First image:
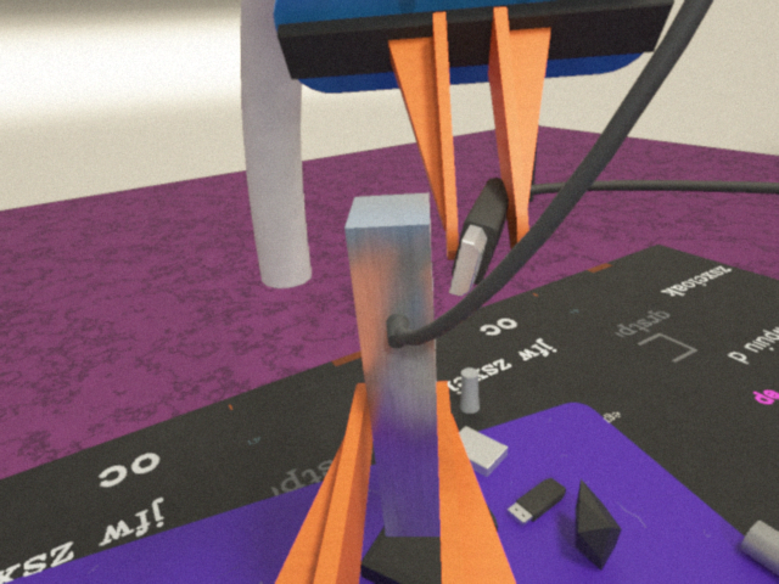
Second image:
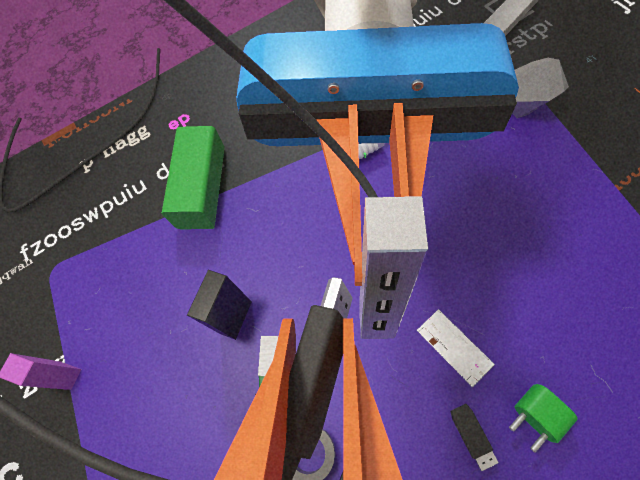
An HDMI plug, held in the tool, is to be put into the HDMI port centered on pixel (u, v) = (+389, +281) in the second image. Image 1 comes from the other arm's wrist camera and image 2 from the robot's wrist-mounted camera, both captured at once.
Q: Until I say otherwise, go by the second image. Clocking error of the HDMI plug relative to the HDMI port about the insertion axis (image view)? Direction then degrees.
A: CCW 13 deg

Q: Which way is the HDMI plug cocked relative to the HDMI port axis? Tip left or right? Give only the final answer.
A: Right

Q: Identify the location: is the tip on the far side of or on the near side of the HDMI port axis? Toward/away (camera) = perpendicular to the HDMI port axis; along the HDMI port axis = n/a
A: Near side

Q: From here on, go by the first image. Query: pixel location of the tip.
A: [464, 270]

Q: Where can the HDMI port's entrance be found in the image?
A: [400, 282]

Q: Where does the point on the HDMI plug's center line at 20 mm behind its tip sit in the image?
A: [481, 234]

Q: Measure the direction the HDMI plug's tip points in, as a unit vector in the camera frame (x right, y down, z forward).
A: [-0.33, 0.49, -0.81]

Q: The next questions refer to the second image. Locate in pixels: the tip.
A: [340, 286]

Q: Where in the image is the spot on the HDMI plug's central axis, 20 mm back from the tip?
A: [320, 354]

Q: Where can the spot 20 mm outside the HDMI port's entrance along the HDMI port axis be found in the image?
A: [393, 350]

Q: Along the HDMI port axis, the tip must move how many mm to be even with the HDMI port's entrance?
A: 2.0 mm

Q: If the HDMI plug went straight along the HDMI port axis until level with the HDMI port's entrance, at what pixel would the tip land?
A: [340, 280]

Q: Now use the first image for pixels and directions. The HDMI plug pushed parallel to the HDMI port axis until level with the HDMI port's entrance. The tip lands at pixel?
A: [465, 275]
